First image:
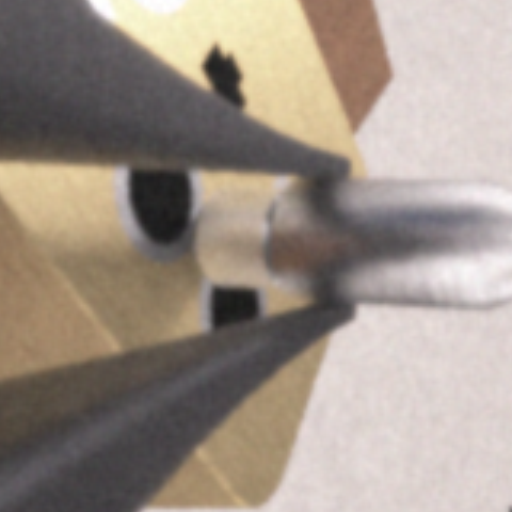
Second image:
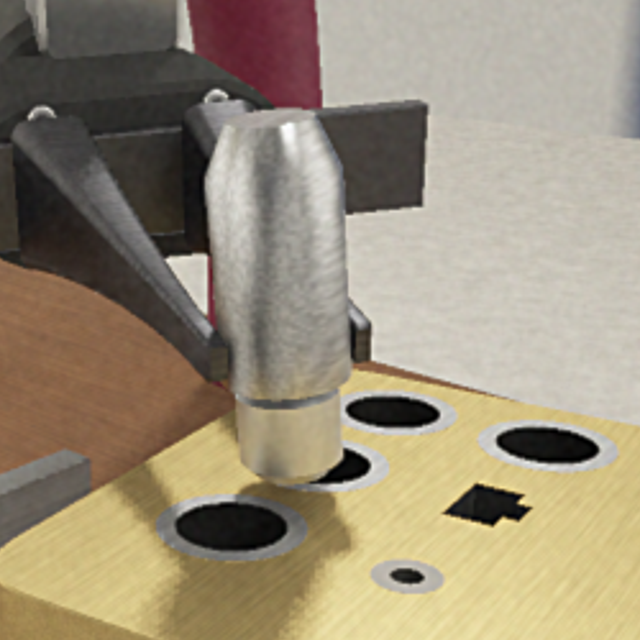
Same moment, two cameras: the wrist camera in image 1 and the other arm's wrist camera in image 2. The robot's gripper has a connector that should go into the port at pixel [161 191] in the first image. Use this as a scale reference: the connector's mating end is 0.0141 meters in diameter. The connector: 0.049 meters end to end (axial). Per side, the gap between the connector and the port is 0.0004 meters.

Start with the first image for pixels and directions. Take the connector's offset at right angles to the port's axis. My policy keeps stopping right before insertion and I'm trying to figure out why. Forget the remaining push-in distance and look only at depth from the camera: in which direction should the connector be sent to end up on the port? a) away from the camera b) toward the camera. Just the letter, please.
b

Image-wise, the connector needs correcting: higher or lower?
Higher

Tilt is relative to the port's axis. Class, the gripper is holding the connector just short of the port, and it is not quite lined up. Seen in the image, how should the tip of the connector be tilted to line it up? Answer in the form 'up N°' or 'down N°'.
down 5°

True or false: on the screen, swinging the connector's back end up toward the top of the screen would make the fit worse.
False
